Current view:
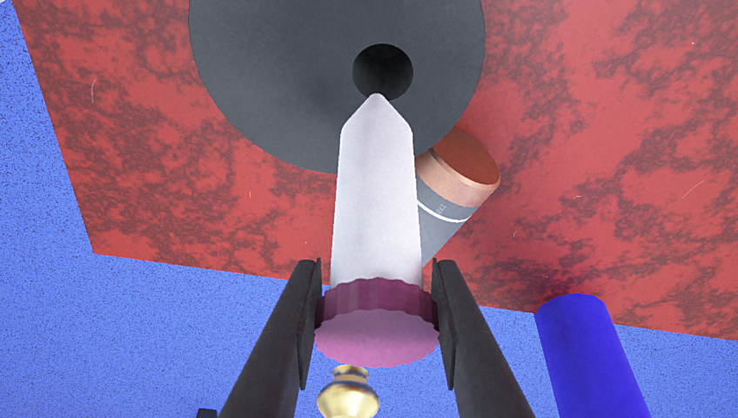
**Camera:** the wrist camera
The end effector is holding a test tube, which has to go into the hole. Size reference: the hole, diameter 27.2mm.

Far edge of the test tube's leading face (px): (376, 107)
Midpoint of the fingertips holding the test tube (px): (376, 278)
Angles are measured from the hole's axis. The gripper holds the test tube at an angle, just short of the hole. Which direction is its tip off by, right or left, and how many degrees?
Left, 2 degrees
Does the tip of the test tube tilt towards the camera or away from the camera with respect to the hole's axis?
Towards
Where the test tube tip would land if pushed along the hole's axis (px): (378, 73)
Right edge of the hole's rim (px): (413, 75)
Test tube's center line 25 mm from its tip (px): (376, 140)
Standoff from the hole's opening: 24.4 mm
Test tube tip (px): (376, 100)
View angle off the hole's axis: 25°
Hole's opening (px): (382, 73)
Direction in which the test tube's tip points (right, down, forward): [0.00, -0.75, 0.66]
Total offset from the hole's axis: 1.9 mm
